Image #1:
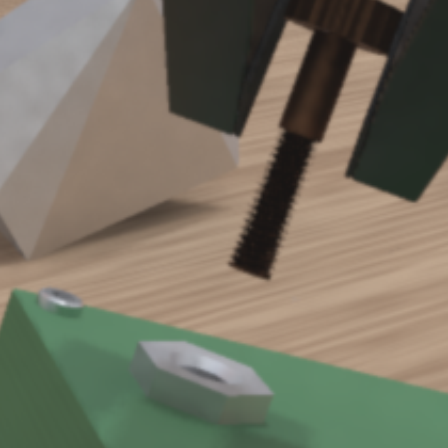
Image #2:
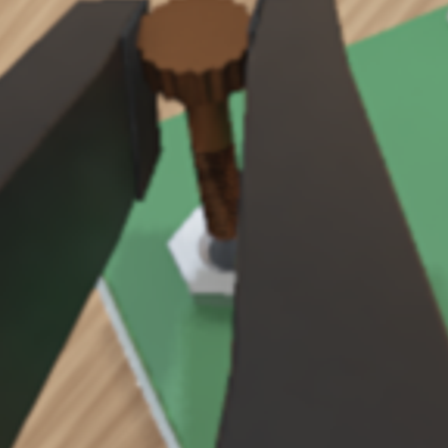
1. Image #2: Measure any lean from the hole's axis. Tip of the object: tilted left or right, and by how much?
Left by 2°
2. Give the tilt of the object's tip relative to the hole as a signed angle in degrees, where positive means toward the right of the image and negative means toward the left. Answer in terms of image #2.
-2°
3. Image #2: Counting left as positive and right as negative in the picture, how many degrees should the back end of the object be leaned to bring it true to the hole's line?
2°
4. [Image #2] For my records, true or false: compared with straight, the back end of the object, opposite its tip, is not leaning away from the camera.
False
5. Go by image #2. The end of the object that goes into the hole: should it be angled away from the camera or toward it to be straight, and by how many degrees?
Away from the camera, 7°
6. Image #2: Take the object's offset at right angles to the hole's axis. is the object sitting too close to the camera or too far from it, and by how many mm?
too close to the camera, 5.8 mm
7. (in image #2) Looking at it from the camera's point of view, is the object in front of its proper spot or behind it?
front
